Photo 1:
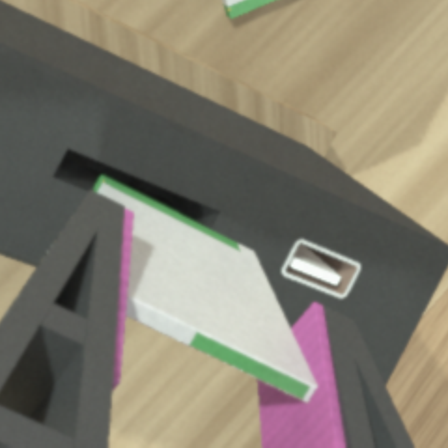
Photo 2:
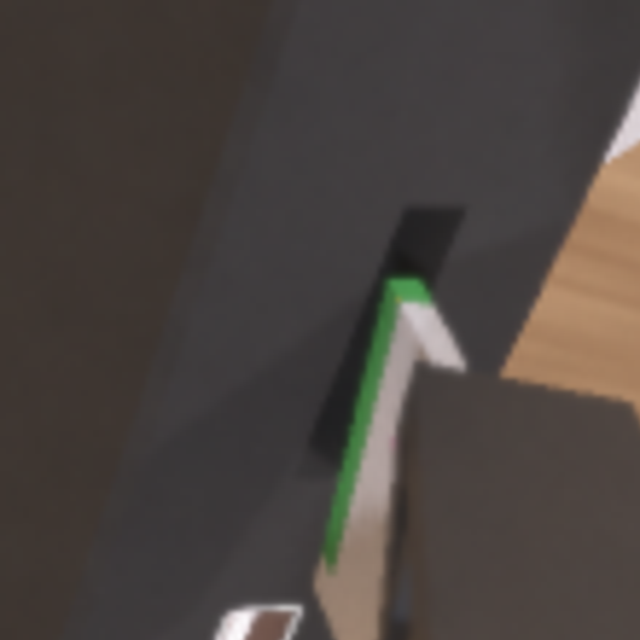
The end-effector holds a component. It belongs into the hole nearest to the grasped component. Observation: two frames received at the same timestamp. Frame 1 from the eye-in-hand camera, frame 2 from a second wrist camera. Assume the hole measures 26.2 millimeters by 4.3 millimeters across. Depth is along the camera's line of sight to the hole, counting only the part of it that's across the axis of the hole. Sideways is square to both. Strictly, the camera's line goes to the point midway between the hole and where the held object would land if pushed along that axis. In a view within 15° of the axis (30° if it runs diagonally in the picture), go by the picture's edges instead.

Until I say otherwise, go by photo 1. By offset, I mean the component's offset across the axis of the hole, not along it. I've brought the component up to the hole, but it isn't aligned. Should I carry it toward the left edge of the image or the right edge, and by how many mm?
The left edge, 1.2 mm

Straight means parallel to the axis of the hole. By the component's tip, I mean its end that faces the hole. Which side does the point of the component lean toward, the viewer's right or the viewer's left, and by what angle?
The viewer's right, 11°

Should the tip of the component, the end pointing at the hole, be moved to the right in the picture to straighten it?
No

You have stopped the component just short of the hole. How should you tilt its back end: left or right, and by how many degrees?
Right, 11°

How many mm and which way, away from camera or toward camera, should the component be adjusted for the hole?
4.5 mm toward the camera.

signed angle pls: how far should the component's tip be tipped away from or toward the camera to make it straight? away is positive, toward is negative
-12°

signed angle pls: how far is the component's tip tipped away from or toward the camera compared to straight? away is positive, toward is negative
+12°

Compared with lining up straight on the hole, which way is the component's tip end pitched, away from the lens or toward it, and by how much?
Away from the lens, 12°
